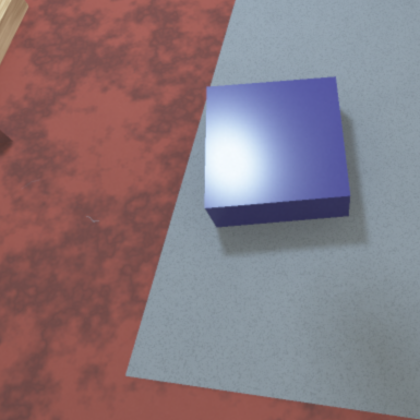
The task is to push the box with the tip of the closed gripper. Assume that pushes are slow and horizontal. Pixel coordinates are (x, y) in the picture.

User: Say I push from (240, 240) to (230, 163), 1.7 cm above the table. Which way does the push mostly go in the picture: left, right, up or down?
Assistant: up

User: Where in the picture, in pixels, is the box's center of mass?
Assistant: (277, 150)

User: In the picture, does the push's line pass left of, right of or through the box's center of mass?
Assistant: Left of it

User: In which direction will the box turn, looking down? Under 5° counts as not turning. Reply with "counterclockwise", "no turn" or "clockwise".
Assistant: clockwise
